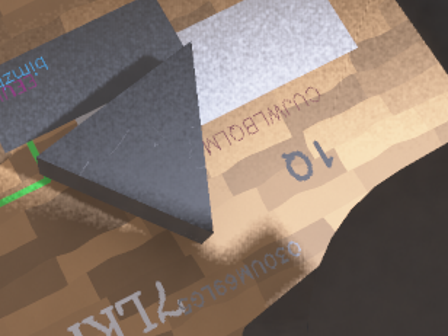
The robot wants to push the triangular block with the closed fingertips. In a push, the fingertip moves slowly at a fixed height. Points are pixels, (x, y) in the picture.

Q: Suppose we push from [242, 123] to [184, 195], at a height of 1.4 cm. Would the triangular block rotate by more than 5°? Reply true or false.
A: true
